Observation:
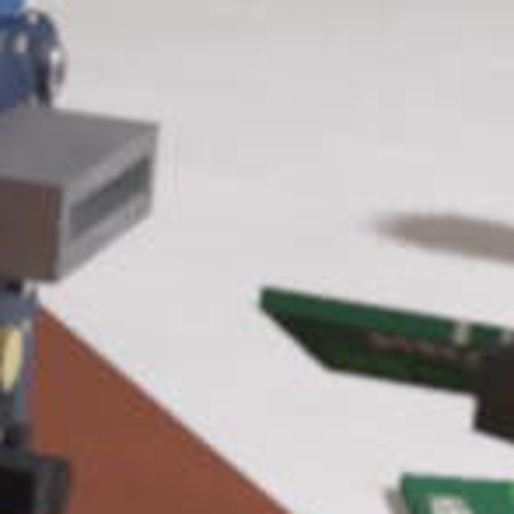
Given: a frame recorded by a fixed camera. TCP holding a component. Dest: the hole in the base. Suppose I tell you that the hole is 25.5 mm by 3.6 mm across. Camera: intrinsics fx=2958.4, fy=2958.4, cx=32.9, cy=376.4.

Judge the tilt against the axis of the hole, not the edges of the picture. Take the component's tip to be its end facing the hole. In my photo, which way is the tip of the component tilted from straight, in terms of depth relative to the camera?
Away from the camera

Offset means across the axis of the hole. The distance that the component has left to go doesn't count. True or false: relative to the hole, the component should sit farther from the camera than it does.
False

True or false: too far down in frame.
True
